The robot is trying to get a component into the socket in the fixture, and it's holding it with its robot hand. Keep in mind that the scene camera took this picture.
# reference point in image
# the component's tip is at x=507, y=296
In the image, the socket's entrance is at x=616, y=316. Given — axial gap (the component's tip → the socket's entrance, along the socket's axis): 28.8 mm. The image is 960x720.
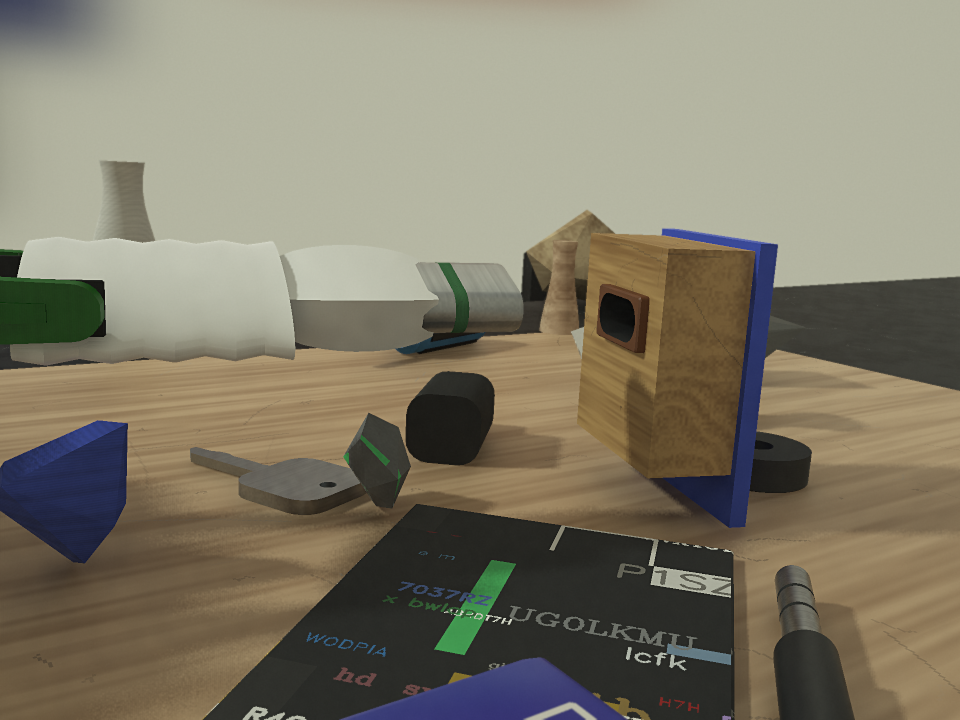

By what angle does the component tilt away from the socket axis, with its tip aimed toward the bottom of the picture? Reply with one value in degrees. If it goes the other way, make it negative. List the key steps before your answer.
Tip at x=507, y=296
50 mm back along its center line: x=271, y=296
If it were straight, that would be at x=269, y=293
The difference has a component of 3.7 px toward the bottom of the picture
At about 5.04 px/mm, that's 3.7 / 5.04 = 0.7 mm
Its tail end leans asin(0.7 / 50) = 1° that way, so its tip points toward the top of the picture
So: -1
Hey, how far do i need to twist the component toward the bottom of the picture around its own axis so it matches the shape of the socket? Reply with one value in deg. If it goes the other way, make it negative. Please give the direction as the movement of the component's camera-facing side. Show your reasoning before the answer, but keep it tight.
Across its tip, its midline runs from x=504, y=314 to x=511, y=278
Matched to the socket, that would run from x=506, y=317 to x=508, y=276
So it's rolled about 22° toward the bottom of the picture
So: -22
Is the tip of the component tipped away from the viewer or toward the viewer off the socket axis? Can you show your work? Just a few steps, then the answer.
If it were straight, the component would be seen about 73° from end-on
It's seen about 68° from end-on
Its tail end leans 73 - 68 = 5° toward the viewer, so its tip points away from the viewer
So: away
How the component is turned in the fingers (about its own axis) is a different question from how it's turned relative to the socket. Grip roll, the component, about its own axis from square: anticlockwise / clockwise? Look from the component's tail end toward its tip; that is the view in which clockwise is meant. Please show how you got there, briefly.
Across its tip, its midline runs from x=504, y=314 to x=511, y=278
Square in the fingers, that would run from x=506, y=317 to x=508, y=276
So it's rolled about 22° clockwise
So: clockwise
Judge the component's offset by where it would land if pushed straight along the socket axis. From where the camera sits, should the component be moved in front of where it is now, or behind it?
behind
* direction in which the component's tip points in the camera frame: [0.94, -0.02, 0.34]
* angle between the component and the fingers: 5°
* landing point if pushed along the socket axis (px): x=631, y=298
